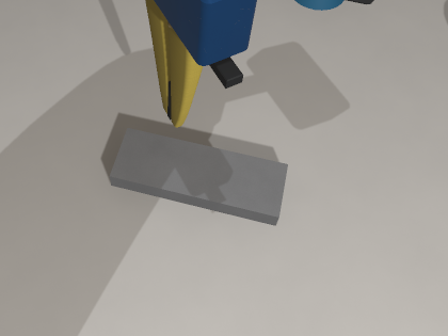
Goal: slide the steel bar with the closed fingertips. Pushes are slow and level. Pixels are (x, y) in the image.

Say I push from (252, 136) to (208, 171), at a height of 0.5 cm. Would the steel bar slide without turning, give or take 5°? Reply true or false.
false
